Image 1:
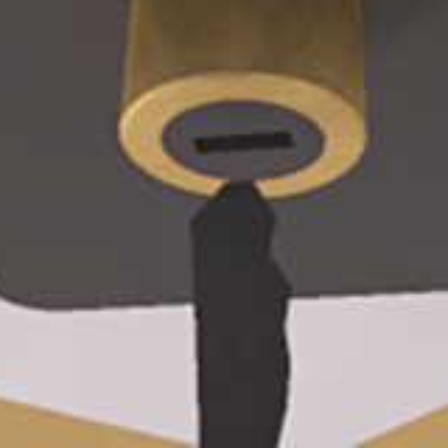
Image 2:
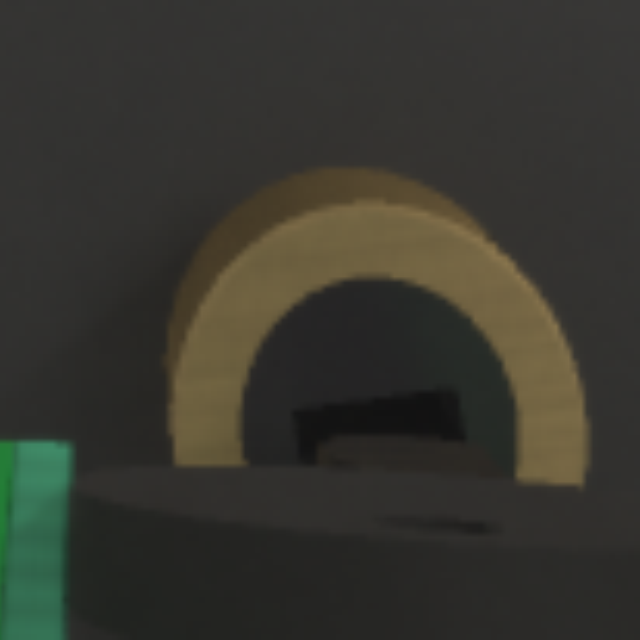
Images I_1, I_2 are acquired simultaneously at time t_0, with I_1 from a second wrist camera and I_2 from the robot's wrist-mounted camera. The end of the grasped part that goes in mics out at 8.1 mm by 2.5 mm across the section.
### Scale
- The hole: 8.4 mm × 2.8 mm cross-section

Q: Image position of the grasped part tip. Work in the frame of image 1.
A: (239, 185)
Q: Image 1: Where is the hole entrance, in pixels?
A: (243, 142)
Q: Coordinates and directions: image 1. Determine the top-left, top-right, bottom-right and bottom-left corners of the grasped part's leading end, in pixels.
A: (224, 181), (253, 180), (253, 189), (224, 191)
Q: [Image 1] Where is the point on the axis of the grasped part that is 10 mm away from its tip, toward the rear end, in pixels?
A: (245, 312)
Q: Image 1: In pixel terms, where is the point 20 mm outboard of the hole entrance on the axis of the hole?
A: (235, 384)
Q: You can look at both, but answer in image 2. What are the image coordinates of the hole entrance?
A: (379, 428)
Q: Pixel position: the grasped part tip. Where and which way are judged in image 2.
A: (392, 464)
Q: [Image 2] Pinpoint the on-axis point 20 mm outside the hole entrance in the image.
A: (430, 545)
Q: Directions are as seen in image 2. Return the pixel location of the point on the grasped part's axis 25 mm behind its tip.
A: (411, 516)
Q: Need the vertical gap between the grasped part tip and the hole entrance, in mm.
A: 4.3
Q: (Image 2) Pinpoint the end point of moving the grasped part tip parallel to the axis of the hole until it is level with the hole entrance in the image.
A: (383, 441)
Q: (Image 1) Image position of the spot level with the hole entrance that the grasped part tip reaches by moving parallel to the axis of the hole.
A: (240, 138)
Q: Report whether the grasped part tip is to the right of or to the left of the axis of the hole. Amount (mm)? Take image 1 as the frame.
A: 0.2 mm left
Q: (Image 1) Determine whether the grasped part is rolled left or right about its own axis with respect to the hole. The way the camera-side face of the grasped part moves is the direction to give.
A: right
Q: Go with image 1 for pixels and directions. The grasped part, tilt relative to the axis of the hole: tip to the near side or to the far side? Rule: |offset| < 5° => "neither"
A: near side
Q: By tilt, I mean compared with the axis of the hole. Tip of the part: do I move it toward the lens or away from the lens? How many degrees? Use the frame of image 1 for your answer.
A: Away from the lens, 9°
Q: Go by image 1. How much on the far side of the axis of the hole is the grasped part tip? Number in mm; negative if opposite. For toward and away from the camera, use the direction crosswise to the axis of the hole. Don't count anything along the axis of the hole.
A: -0.6
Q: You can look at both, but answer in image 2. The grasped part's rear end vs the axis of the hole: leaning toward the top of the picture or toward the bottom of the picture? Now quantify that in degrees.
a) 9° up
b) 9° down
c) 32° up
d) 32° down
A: a
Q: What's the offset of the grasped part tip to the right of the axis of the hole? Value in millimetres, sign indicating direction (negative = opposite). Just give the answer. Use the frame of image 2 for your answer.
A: 0.2
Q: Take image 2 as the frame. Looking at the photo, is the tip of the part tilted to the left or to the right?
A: To the right.
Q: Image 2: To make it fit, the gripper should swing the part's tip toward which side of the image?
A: Left
